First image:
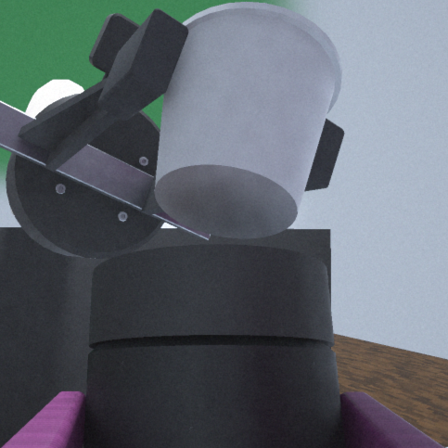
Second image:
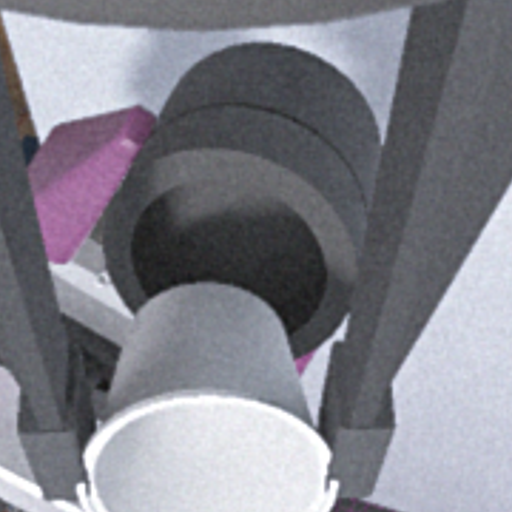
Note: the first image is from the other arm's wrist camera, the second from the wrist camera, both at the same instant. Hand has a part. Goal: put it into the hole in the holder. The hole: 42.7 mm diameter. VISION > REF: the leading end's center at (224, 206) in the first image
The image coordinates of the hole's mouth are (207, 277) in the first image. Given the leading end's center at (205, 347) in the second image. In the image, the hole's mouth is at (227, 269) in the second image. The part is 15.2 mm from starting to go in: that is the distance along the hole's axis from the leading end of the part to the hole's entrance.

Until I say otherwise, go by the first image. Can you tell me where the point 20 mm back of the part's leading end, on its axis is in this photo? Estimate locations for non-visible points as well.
(237, 137)
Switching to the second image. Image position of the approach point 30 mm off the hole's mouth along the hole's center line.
(193, 360)
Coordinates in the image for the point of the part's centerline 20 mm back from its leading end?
(206, 415)
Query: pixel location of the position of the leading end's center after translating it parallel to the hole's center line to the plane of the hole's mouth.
(221, 303)
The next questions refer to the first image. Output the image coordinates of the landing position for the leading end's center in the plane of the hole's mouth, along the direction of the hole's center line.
(226, 268)
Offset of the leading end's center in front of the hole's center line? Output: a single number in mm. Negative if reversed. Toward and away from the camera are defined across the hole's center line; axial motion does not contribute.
8.4
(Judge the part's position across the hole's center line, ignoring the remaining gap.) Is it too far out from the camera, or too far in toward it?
Too far in toward the camera, 8.4 mm.
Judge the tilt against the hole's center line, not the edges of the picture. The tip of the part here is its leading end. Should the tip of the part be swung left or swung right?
It should be swung right.
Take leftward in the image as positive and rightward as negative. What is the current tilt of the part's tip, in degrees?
11°
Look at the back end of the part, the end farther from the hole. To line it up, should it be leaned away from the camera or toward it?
Toward it
